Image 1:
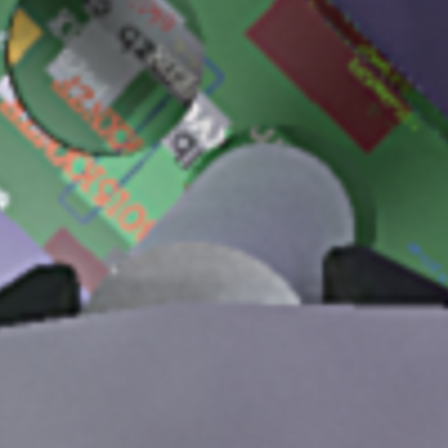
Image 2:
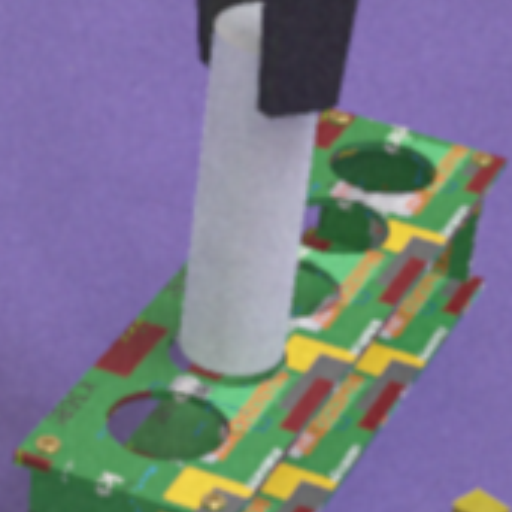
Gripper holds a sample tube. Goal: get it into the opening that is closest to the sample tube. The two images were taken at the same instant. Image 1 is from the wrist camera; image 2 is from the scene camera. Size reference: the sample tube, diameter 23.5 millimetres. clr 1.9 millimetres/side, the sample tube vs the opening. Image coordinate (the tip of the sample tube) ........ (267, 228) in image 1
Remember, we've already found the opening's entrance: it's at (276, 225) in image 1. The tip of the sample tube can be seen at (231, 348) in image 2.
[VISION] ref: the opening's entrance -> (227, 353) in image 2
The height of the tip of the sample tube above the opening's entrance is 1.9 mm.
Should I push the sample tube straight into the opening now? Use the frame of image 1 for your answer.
Yes. It's lined up and straight, so guide it straight in.
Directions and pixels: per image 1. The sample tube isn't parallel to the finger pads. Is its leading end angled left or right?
right
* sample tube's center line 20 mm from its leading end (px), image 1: (254, 254)
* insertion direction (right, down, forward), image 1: [0.10, -0.27, 0.96]
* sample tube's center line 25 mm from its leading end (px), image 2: (243, 254)
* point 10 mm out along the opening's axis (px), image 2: (232, 316)
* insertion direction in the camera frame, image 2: [-0.06, 0.78, 0.62]
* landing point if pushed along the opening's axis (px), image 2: (230, 355)
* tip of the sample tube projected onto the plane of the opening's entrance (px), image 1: (269, 226)
